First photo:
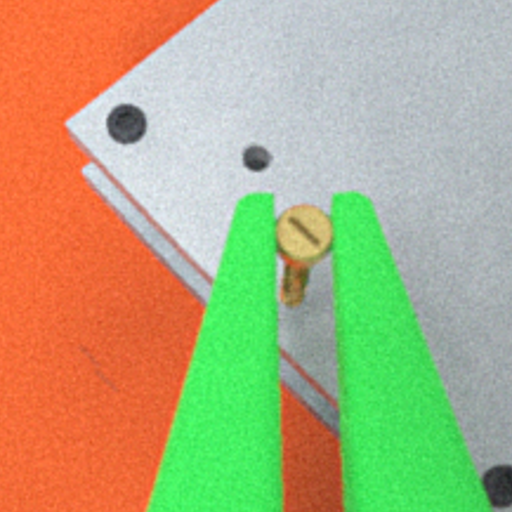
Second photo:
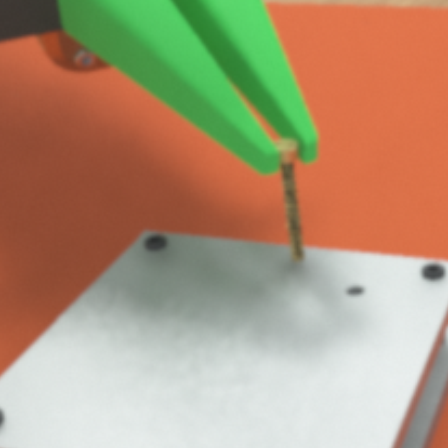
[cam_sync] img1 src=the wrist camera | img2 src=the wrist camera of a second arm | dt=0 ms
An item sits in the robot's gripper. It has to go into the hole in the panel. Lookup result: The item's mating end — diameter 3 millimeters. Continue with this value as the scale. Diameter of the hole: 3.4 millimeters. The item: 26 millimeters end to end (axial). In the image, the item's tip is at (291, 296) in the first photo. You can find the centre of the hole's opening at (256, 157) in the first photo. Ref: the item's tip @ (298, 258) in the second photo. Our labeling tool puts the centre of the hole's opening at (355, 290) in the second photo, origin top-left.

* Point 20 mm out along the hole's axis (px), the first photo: (259, 87)
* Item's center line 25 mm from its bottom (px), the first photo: (303, 235)
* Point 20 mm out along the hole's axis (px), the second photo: (348, 201)
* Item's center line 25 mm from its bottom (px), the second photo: (284, 149)
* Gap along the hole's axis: 0.2 mm
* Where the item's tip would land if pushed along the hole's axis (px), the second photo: (298, 259)
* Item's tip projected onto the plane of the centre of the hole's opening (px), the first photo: (291, 296)

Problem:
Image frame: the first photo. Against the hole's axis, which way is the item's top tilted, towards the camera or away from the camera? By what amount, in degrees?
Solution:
Towards, 1 deg

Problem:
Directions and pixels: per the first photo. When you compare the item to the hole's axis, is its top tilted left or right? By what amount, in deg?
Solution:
0 deg

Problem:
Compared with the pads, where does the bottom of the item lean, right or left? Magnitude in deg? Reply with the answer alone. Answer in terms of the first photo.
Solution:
0 deg

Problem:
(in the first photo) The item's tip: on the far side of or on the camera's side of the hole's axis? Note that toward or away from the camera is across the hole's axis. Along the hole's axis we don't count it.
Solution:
Camera's side

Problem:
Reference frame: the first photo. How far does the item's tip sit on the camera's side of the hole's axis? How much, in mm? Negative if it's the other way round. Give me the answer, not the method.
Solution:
17.2
